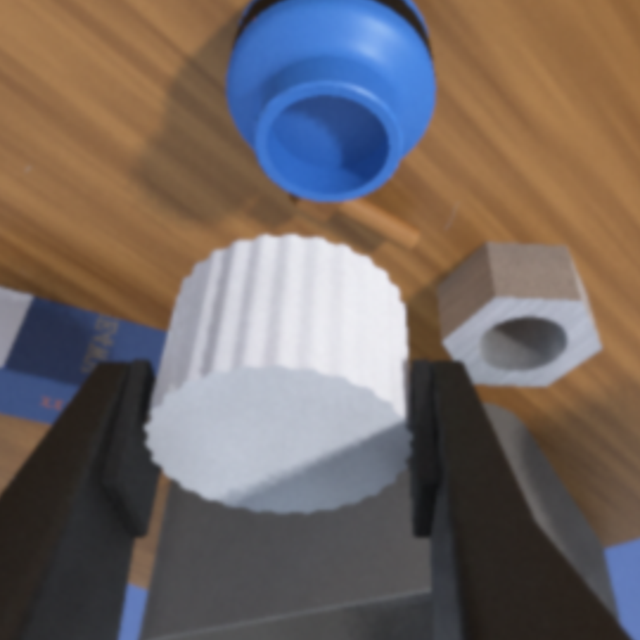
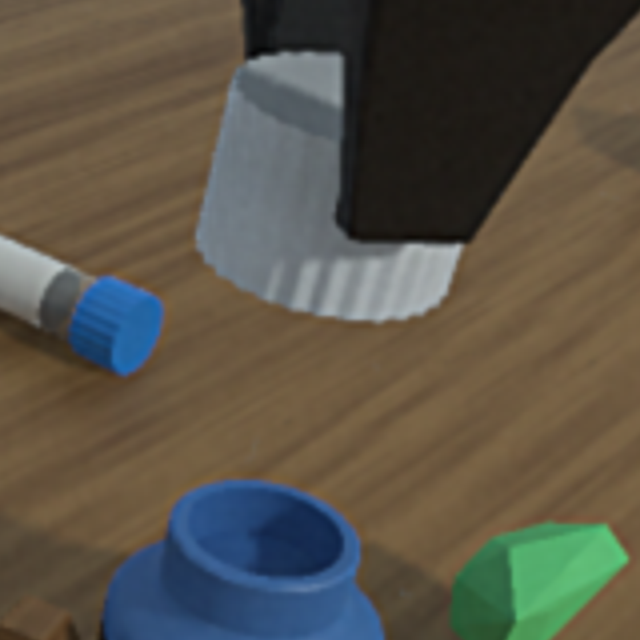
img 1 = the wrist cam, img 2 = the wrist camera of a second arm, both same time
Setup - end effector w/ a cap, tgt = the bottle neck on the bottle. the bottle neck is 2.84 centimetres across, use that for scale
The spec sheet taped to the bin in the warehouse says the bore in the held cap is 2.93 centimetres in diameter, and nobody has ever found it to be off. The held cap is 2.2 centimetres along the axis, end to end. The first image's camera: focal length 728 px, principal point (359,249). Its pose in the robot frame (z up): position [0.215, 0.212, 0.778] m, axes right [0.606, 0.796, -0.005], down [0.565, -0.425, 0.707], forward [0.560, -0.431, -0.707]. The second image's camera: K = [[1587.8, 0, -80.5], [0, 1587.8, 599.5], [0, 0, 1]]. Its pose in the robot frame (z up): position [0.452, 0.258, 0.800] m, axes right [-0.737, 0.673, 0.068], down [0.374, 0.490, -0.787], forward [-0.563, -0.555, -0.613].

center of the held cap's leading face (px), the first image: (291,319)
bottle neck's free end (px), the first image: (328,147)
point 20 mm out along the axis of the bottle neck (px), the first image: (323,219)
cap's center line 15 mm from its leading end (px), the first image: (284,403)
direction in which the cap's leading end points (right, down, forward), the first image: [0.00, -0.68, 0.74]
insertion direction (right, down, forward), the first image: [0.01, -0.71, 0.71]
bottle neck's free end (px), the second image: (265,530)
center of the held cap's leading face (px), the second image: (320,259)
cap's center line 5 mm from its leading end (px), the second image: (330,225)
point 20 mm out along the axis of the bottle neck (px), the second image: (293,414)
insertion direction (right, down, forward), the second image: [-0.07, 0.79, 0.61]
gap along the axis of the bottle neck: 41.8 mm
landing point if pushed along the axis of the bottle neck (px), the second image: (258,515)
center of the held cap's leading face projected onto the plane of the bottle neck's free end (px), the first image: (307,147)
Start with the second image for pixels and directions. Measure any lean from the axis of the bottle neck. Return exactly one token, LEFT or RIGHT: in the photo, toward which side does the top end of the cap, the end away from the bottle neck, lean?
RIGHT
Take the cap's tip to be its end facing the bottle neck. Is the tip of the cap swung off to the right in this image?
No.
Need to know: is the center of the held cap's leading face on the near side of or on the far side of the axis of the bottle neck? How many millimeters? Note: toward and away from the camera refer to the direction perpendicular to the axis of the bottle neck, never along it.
3.6 mm to the far side
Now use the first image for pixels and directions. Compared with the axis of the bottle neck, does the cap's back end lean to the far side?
no
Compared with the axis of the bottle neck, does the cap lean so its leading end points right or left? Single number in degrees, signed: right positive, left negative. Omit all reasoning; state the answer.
0
